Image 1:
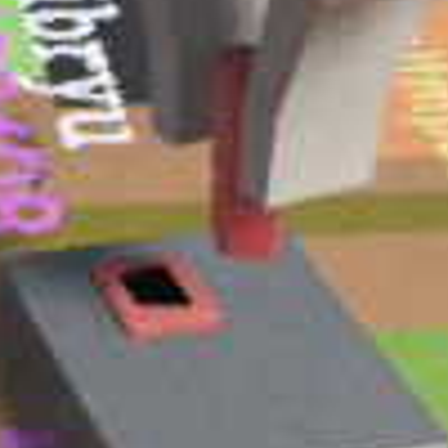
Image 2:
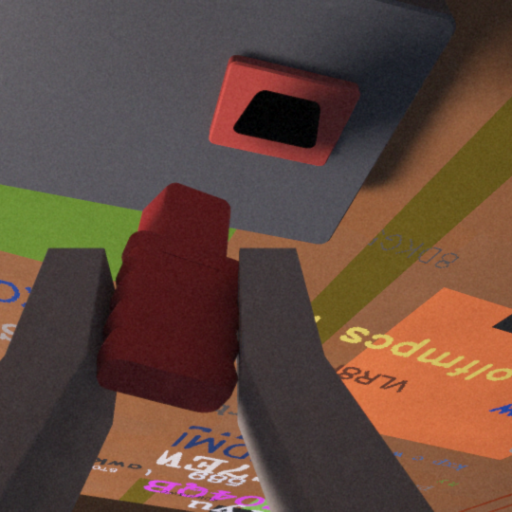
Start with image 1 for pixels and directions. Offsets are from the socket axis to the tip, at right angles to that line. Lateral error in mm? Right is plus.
15.4 mm

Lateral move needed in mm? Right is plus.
-15.4 mm

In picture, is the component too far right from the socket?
Yes

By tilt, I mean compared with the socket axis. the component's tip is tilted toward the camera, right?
no

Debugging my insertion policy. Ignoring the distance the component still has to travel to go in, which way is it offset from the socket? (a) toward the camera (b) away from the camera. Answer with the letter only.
a

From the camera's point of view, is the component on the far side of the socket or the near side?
The near side

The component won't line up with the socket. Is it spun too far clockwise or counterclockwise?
It's spun 9° too far clockwise.
